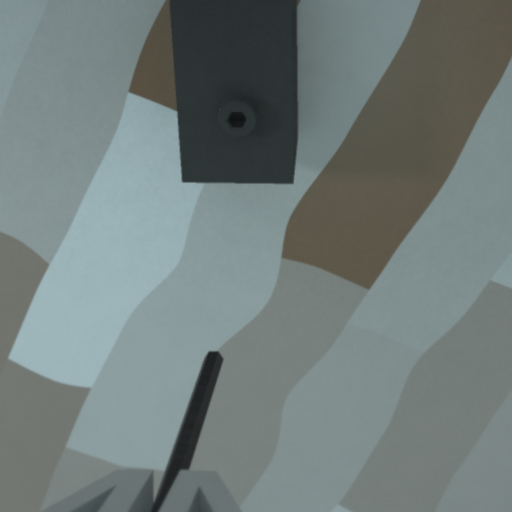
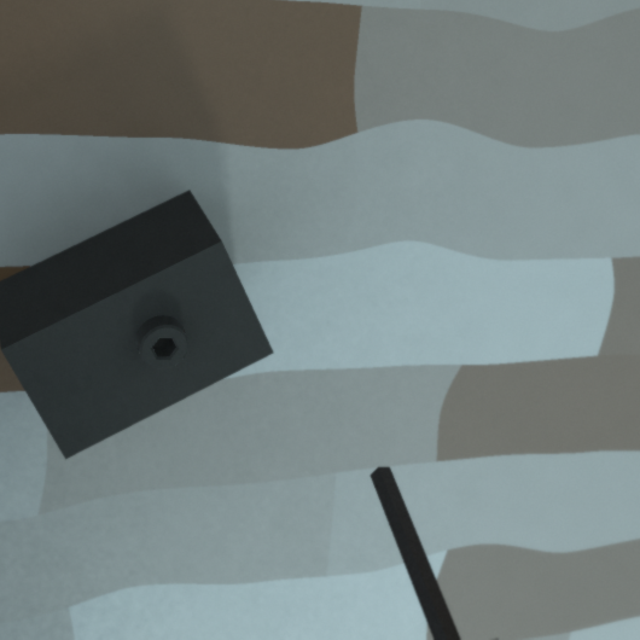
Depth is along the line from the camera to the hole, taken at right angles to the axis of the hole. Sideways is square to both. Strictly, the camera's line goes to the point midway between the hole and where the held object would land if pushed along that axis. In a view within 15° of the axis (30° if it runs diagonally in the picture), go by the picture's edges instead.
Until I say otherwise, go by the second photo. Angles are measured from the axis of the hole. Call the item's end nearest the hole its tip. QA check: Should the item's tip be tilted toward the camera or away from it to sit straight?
The tip should be tilted 2° away from the camera.
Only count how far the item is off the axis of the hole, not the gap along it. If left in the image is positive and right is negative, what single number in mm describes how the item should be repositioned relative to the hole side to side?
+19.1 mm
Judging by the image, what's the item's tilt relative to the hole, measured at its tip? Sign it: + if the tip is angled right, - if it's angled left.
7°
